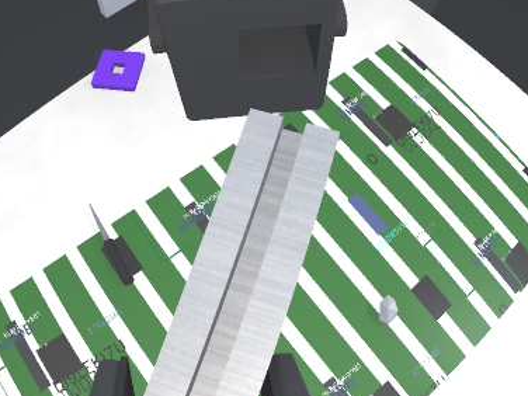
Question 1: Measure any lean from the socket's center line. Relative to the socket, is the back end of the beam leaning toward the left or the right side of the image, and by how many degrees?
Toward the left side, 23 degrees

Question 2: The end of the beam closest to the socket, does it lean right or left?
It leans right.

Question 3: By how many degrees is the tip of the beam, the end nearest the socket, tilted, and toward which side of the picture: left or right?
23° to the right
